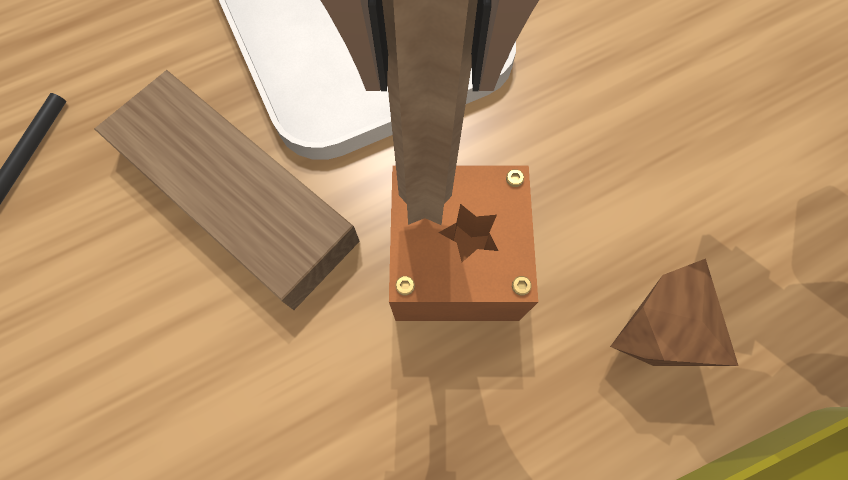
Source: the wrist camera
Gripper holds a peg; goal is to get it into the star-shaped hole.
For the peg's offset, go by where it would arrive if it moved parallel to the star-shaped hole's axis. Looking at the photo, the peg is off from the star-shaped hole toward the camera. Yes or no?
No
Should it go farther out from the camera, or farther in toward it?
Farther in toward the camera, 4.0 mm.
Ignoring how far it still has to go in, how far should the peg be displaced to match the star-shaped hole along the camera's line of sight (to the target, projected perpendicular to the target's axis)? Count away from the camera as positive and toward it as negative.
-4.0 mm
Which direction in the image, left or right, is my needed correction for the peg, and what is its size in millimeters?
Right, 16.9 mm
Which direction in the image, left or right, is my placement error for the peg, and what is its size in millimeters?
Left, 16.9 mm
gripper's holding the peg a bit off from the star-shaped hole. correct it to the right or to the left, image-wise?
to the right
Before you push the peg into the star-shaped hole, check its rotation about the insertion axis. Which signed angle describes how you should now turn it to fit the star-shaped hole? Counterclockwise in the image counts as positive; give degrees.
+18.5°
